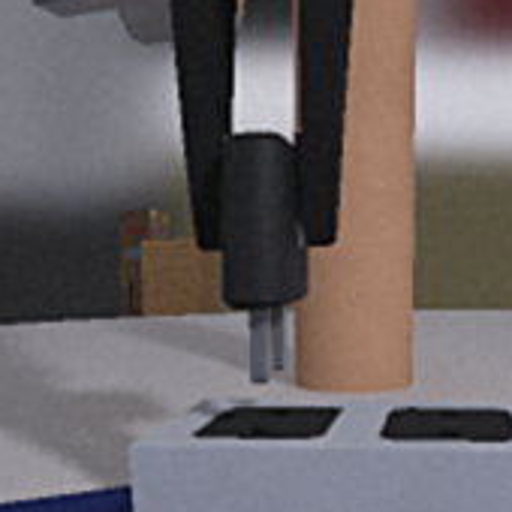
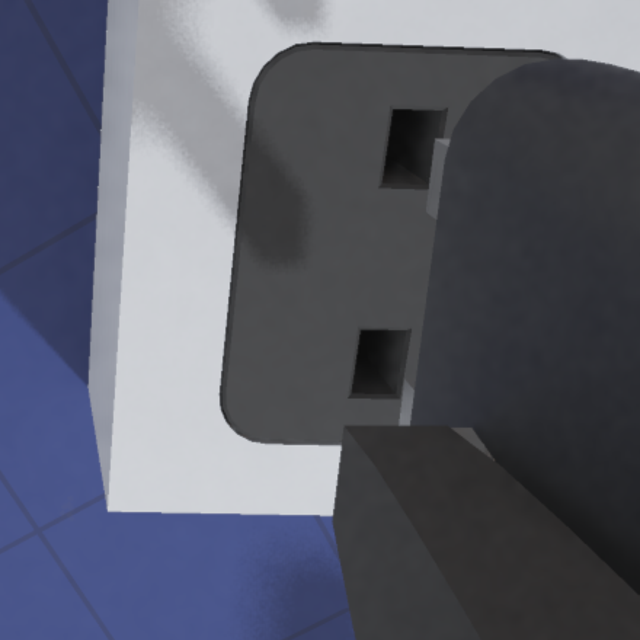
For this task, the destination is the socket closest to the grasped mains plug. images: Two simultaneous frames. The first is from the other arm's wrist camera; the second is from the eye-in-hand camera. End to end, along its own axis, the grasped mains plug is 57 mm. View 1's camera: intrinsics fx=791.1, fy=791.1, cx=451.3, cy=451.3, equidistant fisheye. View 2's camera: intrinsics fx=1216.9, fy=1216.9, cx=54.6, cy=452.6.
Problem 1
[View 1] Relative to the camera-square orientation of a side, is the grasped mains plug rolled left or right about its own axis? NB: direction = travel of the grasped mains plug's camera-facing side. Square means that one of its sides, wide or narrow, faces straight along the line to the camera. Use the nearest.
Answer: Left
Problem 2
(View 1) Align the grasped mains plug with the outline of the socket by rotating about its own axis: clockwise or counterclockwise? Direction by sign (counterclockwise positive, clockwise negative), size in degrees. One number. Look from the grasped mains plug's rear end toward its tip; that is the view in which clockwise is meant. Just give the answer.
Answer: -2
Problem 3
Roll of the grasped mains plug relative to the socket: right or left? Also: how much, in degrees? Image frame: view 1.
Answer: 2° right
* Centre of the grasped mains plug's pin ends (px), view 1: (270, 374)
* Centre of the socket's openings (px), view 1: (271, 420)
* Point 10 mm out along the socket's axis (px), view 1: (269, 381)
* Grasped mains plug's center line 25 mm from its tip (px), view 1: (268, 274)
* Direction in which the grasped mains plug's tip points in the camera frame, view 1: [-0.01, 0.97, 0.24]
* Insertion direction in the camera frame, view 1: [-0.01, 0.97, 0.24]
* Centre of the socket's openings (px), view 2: (395, 259)
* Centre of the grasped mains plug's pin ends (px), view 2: (435, 296)
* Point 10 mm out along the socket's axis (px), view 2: (426, 288)
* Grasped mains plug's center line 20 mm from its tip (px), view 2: (518, 373)
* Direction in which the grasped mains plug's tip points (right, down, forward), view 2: [-0.03, -0.41, 0.91]
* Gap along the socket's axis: 12 mm
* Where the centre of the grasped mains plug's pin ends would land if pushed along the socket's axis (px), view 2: (397, 261)
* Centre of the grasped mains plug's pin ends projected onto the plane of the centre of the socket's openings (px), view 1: (271, 420)
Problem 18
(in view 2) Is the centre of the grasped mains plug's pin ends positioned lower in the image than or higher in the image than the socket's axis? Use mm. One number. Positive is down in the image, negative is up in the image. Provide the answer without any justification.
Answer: 0
